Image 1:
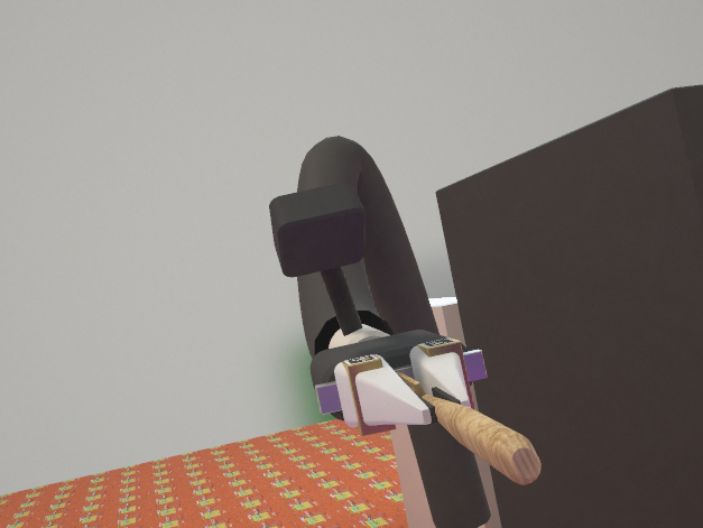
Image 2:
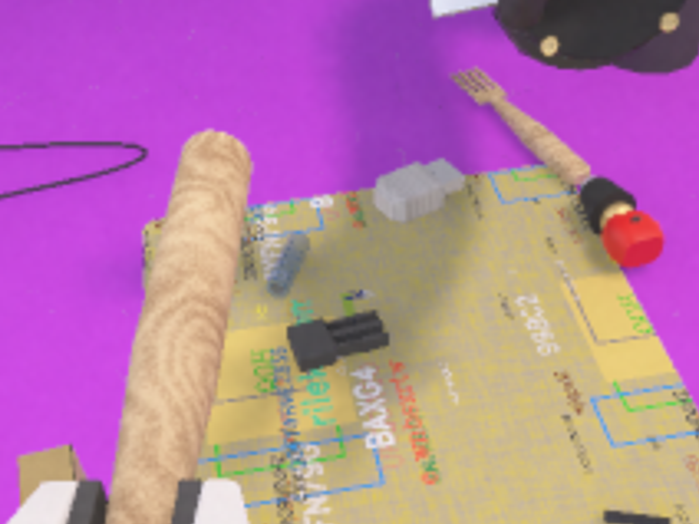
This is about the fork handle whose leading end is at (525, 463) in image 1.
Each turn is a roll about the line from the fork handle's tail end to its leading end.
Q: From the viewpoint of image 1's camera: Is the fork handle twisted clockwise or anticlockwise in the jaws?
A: anticlockwise
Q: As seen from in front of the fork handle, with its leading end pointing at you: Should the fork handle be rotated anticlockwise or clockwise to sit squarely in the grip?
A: clockwise
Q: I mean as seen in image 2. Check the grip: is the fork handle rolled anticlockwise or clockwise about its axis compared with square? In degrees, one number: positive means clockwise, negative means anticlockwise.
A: 15
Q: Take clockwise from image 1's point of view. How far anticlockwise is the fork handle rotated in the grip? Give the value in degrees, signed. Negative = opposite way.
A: 15
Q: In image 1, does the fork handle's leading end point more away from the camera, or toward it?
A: toward
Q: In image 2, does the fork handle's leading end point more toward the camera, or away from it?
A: away
